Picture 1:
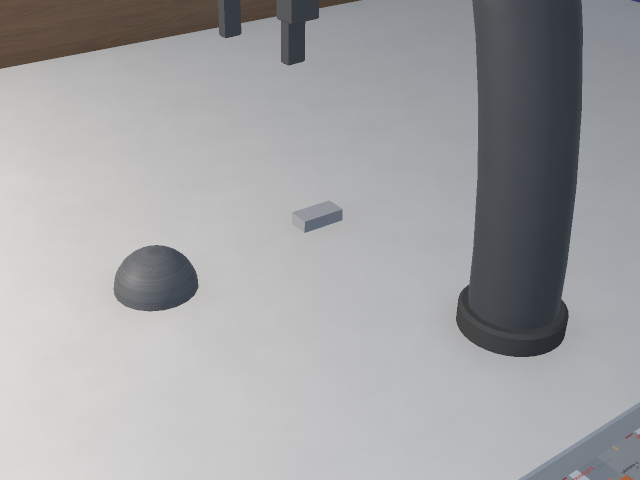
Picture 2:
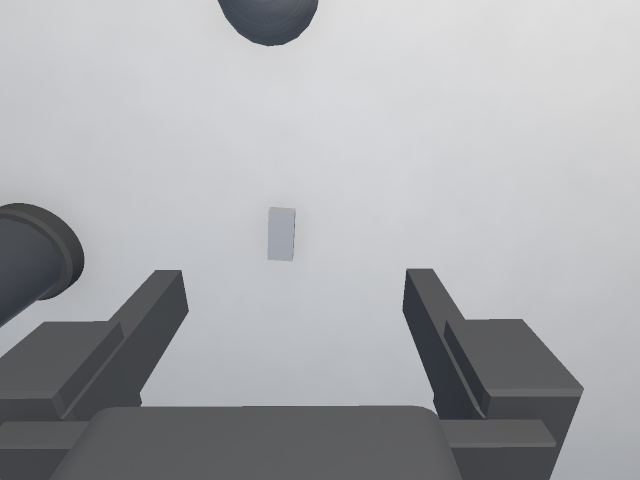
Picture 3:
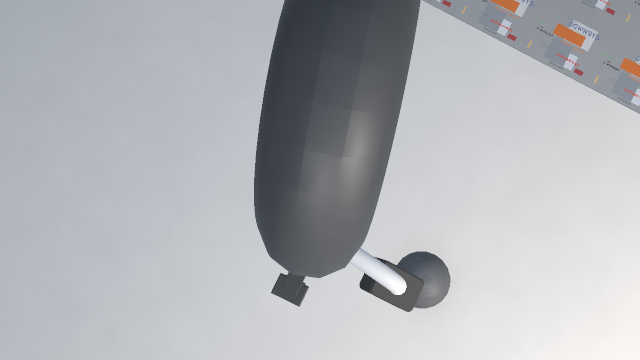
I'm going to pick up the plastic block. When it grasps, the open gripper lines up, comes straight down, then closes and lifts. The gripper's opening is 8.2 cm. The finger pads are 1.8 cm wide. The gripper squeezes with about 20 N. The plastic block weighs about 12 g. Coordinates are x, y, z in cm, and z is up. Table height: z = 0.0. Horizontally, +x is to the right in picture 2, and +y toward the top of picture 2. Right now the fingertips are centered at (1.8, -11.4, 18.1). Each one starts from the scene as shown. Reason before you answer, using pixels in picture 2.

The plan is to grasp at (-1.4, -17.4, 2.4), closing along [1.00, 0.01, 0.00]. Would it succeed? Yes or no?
Open fingertips: (223, 256) and (318, 255)
Their height above the table: 2.4 cm
Way in: clear.
Between the pads: nothing. They close 1.2 cm short of it.
Answer: No

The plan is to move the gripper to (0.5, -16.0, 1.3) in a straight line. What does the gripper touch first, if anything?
Path of the gripper's tip: (294, 288) to (294, 235)
Height above the table: 18.1 cm to 1.3 cm
Nothing is in the way.
Answer: Nothing

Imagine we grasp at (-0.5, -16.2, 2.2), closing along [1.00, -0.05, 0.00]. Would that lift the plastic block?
Open fingertips: (233, 238) and (330, 243)
Their height above the table: 2.2 cm
Way in: clear.
Between the pads: nothing. They close 0.9 cm short of it.
Answer: No.

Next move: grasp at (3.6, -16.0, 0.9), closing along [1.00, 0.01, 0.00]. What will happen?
Open fingertips: (283, 233) and (376, 233)
Their height above the table: 0.9 cm
Way in: a finger hits the plastic block at (273, 227).
Answer: A finger hits the plastic block on the way in.

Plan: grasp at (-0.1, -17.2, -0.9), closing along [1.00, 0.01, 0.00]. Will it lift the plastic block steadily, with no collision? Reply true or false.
Open fingertips: (246, 238) and (333, 237)
Their height above the table: -0.9 cm
Way in: a finger hits the table at (342, 233).
Answer: false

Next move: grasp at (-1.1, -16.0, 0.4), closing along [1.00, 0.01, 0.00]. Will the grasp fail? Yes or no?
Open fingertips: (231, 231) and (322, 231)
Their height above the table: 0.4 cm
Way in: clear.
The fingers overlap it by 0.9 cm from their tips.
Width at the pads: 2.2 cm
Once gripped, the pads press on it head-on.
Weight: about 12 g
Center of mass: (281, 234), 0.2 cm horizontally from the middle of where it's gripped
The pads can hold that.
Answer: No
